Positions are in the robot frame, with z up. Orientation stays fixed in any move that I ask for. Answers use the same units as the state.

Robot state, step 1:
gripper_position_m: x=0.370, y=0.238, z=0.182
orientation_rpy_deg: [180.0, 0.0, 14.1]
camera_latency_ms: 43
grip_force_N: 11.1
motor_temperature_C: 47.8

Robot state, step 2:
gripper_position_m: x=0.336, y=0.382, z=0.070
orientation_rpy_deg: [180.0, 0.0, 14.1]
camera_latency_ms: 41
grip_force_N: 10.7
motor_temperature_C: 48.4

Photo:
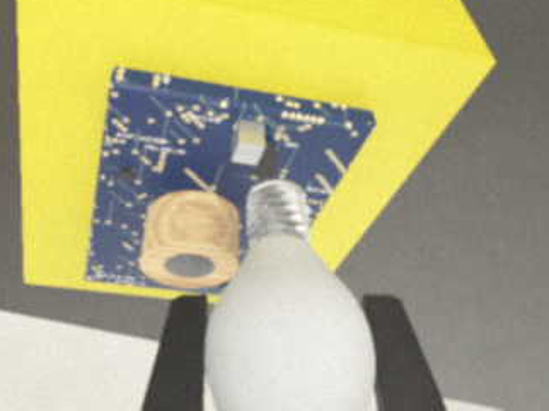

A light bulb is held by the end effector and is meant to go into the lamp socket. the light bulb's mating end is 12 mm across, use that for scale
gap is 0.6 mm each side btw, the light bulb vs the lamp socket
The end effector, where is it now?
x=0.336, y=0.382, z=0.070
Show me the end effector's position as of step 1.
x=0.370, y=0.238, z=0.182
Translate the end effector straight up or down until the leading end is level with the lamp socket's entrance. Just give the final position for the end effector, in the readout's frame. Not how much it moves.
x=0.336, y=0.382, z=0.067
